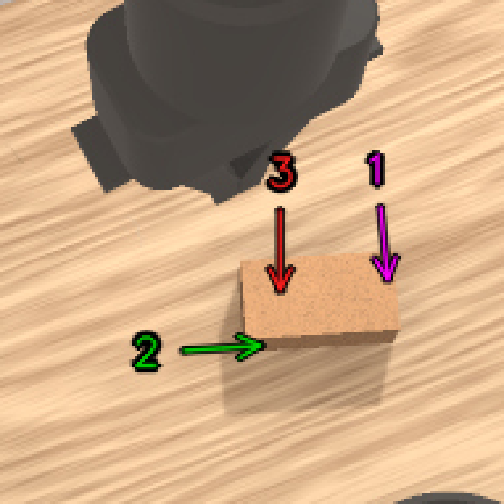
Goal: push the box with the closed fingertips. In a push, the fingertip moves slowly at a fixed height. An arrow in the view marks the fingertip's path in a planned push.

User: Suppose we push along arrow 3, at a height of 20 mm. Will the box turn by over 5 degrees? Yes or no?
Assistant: Yes
